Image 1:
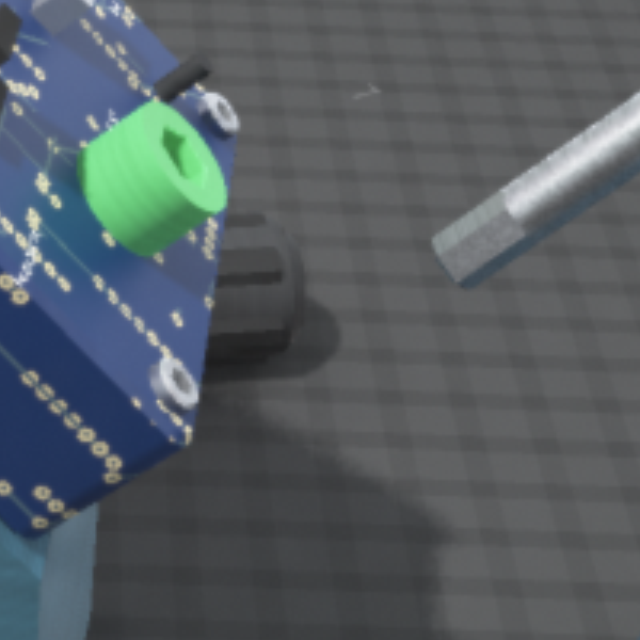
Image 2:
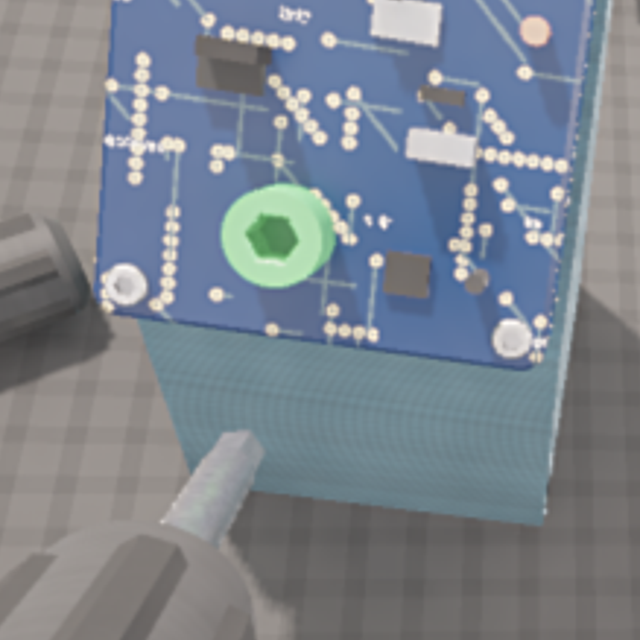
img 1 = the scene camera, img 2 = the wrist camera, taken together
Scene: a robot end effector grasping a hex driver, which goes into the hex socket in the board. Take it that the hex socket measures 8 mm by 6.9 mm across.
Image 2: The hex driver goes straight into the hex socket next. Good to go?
Not yet. Swing the hex driver's rear end 6 degrees left, pivoting on its tip. Turn it 9 degrees clockwise, as seen from its rear end. Move the hex driver 3.4 mm right and 29.3 mm up in the image. Then guide it straight in.
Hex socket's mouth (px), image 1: (184,156)
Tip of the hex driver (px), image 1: (447,266)
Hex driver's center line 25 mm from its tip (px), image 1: (632,138)
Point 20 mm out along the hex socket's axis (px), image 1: (326,58)
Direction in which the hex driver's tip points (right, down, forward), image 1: [-0.75, 0.57, 0.35]
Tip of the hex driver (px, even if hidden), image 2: (239,451)
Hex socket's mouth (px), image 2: (272,238)
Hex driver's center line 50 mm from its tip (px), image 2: (162,581)
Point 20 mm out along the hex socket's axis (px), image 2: (234,255)
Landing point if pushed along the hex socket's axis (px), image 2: (264,427)
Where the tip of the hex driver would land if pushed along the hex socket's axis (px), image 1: (350,327)
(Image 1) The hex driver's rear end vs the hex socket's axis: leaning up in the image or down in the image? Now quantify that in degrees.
Up, 2 degrees
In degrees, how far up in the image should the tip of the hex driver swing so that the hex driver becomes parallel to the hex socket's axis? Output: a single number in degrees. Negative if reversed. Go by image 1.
2
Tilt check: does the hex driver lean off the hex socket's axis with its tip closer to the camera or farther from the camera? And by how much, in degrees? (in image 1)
Closer, 6 degrees
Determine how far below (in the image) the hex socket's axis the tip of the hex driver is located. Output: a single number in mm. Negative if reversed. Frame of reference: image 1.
26.4
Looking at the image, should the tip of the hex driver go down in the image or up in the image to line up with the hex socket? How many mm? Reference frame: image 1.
Up, 26.4 mm
